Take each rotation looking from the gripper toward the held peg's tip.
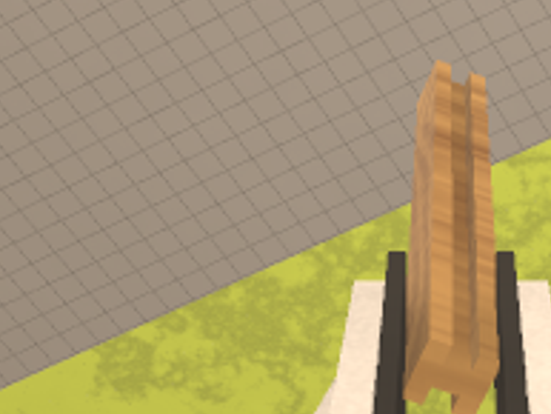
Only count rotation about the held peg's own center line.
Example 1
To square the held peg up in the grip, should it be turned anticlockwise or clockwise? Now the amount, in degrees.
22° anticlockwise
